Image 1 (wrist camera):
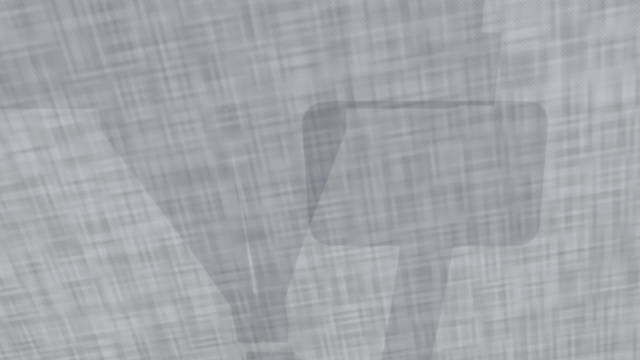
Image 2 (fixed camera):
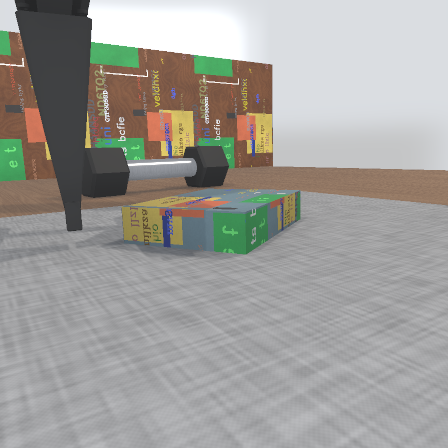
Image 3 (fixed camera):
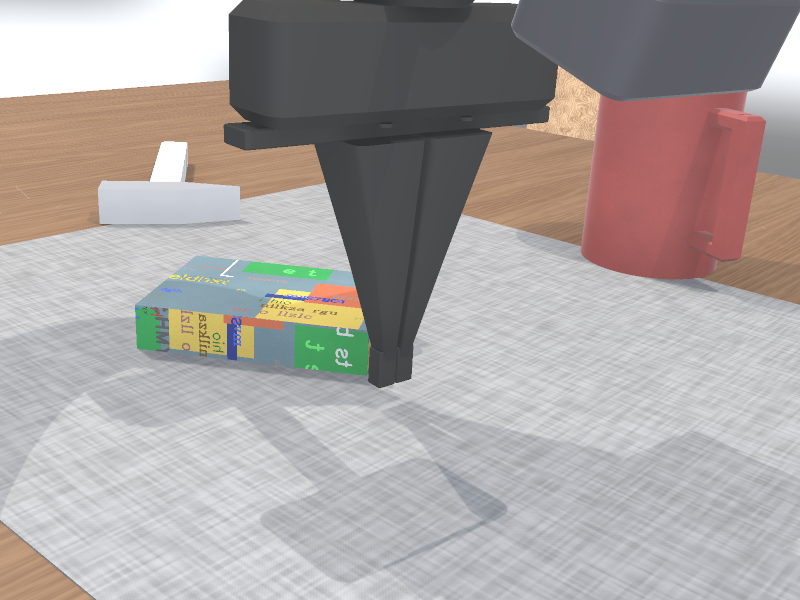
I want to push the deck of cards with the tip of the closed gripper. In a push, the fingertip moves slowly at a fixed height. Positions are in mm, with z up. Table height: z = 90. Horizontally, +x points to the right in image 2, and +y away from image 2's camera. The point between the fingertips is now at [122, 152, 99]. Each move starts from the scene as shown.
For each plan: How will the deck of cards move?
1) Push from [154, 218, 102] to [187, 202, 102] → It slides, and turns clockwise by about 10° (seen from above).
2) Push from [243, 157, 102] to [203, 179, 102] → It slides along with almost no turn.
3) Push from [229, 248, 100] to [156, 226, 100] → It slides, and turns counterclockwise by about 30° (seen from above).
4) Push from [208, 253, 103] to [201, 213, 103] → It slides along with almost no turn.
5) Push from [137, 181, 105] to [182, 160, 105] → It slides, and turns counterclockwise by about 30° (seen from above).
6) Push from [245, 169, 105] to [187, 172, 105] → It slides, and turns clockwise by about 15° (seen from above).
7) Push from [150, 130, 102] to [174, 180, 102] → It slides, and turns clockwise by about 20° (seen from above).
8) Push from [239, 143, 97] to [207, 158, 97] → It slides, and turns clockwise by about 10° (seen from above).
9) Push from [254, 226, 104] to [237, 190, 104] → It slides, and turns clockwise by about 15° (seen from above).
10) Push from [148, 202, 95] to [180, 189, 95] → It slides along with almost no turn.
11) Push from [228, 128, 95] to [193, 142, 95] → It slides, and turns clockwise by about 20° (seen from above).
